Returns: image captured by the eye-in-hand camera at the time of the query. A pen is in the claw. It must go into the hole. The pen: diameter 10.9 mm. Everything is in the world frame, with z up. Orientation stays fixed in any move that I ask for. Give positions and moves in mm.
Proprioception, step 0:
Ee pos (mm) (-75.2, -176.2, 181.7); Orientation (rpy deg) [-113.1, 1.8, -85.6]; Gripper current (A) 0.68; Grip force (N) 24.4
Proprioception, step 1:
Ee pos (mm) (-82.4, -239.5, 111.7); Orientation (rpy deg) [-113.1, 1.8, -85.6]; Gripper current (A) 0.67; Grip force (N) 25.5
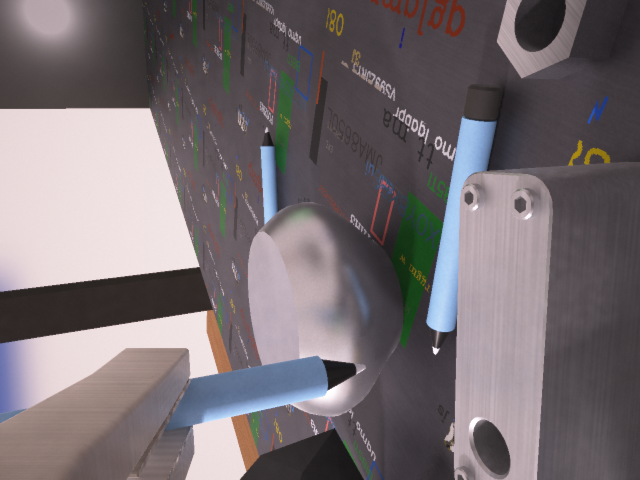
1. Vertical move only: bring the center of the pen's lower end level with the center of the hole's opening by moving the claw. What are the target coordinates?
(-82.4, -239.5, 101.0)
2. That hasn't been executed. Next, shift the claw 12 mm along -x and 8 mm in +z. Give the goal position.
(-94.4, -239.5, 119.7)
